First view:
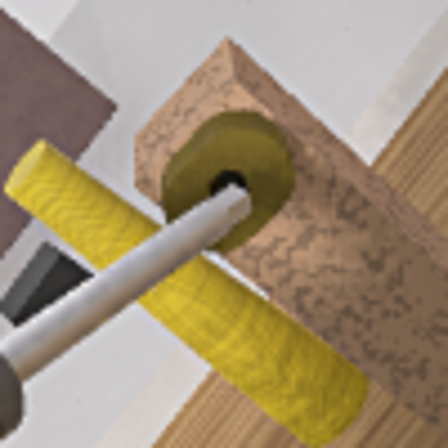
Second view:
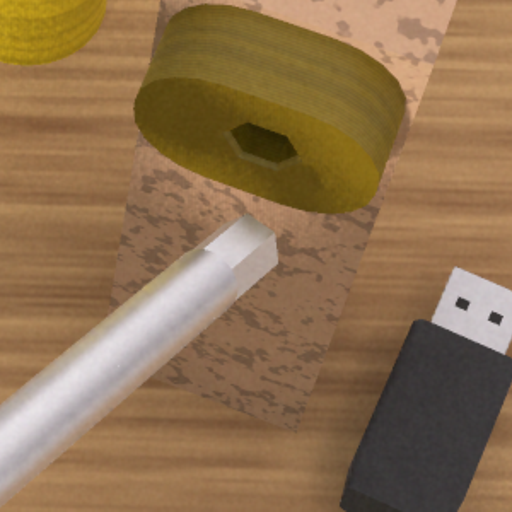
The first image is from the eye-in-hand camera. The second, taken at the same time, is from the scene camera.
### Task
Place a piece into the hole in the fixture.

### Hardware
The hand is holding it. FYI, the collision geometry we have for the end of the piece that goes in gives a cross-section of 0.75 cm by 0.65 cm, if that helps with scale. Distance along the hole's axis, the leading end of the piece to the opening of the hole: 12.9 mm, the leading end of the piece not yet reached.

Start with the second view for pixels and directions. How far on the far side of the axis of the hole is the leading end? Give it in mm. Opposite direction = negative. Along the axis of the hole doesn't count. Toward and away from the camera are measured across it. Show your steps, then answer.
The second view: leading end at (252, 241), hole at (262, 146)
The first view: leading end at (237, 201), hole at (229, 188)
Let g be the gap along the axis, d the offset away from the second view's camera, and s the offset to the right in the second view
s ≈ 2.9 mm
In the second view it looks 10.2 mm out along the axis: 0.87 g + 0.5 d = 10.2
In the first view it looks 1.2 mm across the axis (right is positive): 0.59 d + 0.8 s = 1.2
Solving: g = 12.8 mm, d = -1.9 mm
=> -1.9
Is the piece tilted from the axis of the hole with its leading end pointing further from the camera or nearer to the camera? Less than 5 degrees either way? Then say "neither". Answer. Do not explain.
further
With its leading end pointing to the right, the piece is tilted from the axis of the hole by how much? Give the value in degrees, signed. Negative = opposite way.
18
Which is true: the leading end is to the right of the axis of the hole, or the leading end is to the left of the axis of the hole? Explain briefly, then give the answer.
Leading end at (252, 241), hole at (262, 146)
Gap along the axis ≈ 12.9 mm
Pushed straight in, it lands at (288, 148)
Its miss has a component of 25.4 px to the right
Scale that way ≈ 8.89 px/mm
Offset = 25.4 / 8.89 = 2.9 mm
=> right
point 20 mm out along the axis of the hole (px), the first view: (235, 234)
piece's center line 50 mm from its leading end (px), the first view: (104, 296)
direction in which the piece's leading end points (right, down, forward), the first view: [0.44, -0.47, 0.76]
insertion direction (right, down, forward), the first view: [-0.08, -0.61, 0.79]
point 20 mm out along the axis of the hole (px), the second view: (204, 292)
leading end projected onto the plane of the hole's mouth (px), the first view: (233, 173)
